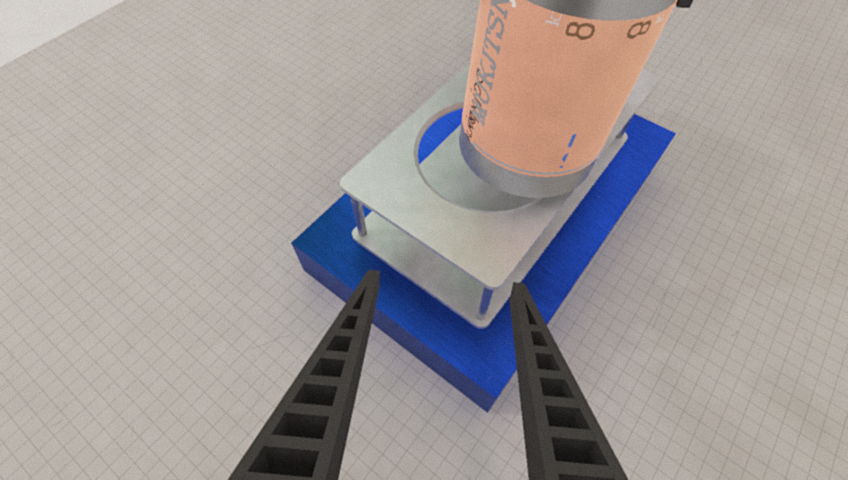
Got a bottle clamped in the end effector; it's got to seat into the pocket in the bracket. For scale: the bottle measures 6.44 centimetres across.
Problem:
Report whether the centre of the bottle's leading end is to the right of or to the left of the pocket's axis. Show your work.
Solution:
Bottom at [524, 148], pocket at [487, 151]
Gap along the axis ≈ 4.7 mm
Pushed straight in, it lands at [523, 155]
Its miss has a component of 35.1 px to the right
Scale that way ≈ 2.05 px/mm
Offset = 35.1 / 2.05 = 17.1 mm
Final answer: Right

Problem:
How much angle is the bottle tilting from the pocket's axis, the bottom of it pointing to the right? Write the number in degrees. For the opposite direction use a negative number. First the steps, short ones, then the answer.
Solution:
Bottom at [524, 148]
50 mm back along its center line: [554, 57]
If it were straight, that would be at [548, 61]
The difference has a component of 4.5 px to the right
At about 2.59 px/mm, that's 4.5 / 2.59 = 1.7 mm
Its top leans asin(1.7 / 50) = 2° that way, so its bottom points to the left
Final answer: -2

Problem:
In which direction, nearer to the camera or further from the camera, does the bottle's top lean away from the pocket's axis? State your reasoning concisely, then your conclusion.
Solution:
If it were straight, the bottle would be seen about 44° from end-on
It's seen about 47° from end-on
Its top leans 47 - 44 = 3° further from the camera, so its bottom points nearer to the camera
Final answer: Further

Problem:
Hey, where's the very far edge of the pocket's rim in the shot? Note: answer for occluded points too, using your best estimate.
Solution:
[499, 104]

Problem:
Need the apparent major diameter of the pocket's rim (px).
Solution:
141 px

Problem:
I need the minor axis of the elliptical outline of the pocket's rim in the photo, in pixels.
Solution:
106 px

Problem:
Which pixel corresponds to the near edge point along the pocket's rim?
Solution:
[473, 207]

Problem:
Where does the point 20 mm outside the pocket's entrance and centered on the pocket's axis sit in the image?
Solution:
[493, 122]

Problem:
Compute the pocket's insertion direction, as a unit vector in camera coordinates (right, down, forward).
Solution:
[-0.01, 0.52, 0.85]

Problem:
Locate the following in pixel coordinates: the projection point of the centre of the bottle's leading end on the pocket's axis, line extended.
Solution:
[489, 145]

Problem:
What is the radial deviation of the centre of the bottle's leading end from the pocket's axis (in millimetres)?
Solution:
17.2 mm
